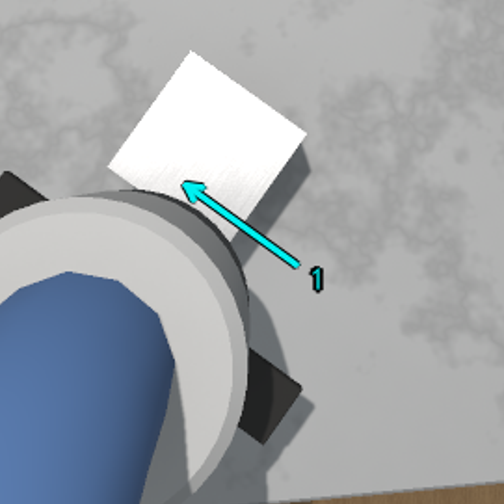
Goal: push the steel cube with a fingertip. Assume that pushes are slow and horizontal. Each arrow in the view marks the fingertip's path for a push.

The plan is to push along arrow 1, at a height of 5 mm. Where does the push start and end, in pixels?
From (296, 264) to (185, 185)

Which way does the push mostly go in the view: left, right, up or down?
left

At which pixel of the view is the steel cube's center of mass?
(211, 151)

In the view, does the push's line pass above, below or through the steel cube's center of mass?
Below it

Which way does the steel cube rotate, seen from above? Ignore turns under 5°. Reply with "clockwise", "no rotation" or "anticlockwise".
clockwise
